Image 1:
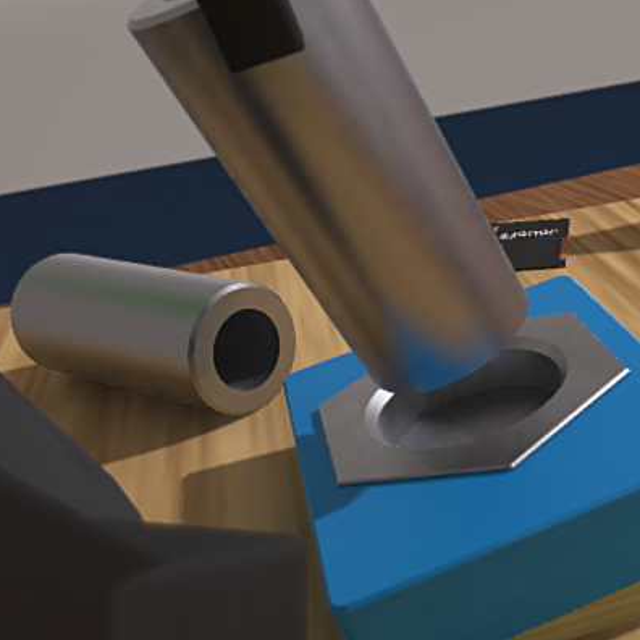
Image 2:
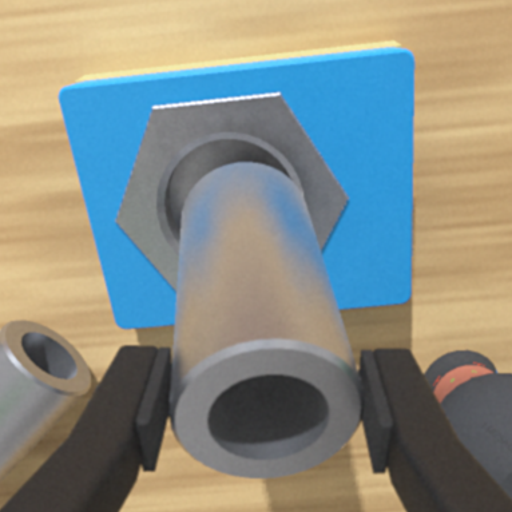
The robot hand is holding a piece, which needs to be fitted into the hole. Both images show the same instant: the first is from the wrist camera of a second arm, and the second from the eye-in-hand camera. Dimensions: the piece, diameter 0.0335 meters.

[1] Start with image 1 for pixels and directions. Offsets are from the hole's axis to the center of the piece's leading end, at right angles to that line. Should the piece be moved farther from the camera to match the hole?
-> Yes
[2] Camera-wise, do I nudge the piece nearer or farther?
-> farther
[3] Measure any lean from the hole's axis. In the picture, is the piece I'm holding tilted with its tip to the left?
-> No
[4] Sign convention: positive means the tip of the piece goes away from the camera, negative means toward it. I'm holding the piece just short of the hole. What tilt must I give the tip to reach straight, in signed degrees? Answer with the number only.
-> -5
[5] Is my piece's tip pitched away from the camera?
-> Yes.
